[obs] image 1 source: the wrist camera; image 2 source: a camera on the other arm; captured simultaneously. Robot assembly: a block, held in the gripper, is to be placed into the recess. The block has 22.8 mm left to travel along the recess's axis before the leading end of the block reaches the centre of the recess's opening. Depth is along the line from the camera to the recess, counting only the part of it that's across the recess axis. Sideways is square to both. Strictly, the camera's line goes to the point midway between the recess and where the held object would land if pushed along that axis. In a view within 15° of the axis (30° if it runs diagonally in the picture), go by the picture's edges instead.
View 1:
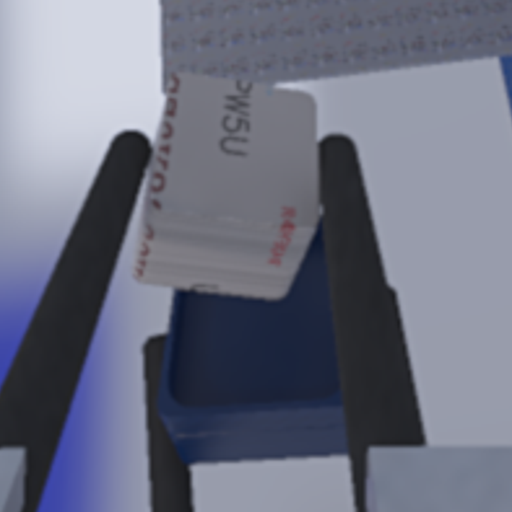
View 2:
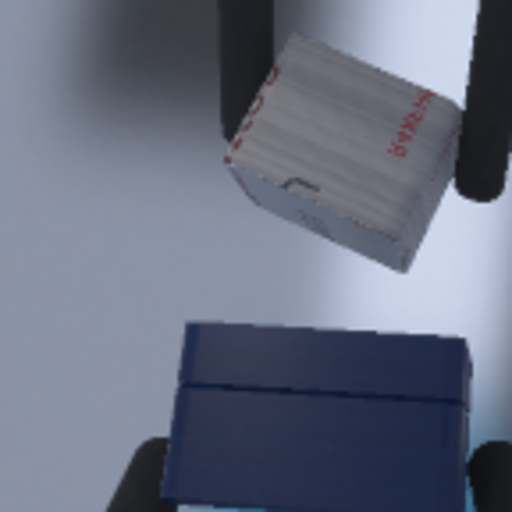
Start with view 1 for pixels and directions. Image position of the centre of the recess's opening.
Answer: (260, 305)

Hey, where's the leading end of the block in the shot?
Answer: (216, 216)

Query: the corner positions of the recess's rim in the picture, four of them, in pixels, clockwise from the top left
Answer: (187, 229), (343, 218), (349, 397), (162, 409)

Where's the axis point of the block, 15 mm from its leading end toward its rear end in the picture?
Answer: (229, 177)

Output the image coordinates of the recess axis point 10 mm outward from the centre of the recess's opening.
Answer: (254, 283)

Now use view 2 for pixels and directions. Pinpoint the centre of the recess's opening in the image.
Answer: (341, 344)

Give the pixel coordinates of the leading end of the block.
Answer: (318, 221)

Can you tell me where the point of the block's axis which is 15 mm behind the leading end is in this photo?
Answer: (354, 150)

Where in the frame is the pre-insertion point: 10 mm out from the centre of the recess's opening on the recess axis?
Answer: (346, 284)

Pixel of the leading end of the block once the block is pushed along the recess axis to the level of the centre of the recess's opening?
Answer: (305, 347)

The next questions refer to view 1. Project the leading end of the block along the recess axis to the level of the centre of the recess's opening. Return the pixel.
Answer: (232, 269)

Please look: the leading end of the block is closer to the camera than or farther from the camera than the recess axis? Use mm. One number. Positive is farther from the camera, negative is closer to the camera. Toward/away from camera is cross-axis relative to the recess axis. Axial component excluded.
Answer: 11.4

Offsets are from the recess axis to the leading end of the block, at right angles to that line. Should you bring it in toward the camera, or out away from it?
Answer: In toward the camera

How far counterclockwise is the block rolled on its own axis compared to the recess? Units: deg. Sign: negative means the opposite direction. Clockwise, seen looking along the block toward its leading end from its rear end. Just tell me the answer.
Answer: 1

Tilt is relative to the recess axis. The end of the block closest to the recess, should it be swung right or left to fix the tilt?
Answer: It should be swung right.

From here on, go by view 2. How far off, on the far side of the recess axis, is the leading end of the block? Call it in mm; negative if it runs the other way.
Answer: 10.4

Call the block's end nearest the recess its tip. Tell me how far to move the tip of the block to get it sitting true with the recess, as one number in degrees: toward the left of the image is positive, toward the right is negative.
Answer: -21°

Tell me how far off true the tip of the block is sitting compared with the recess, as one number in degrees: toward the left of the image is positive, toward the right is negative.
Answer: 21°
